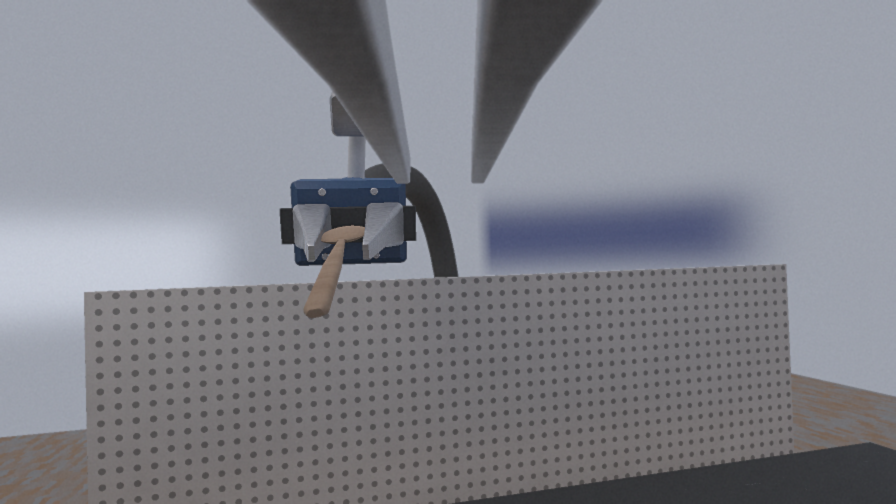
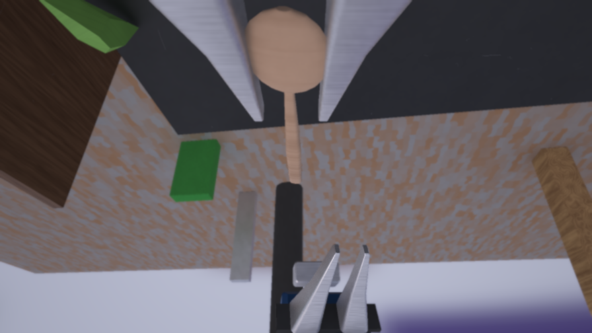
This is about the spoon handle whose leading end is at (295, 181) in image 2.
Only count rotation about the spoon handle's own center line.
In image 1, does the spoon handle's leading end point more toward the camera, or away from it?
toward
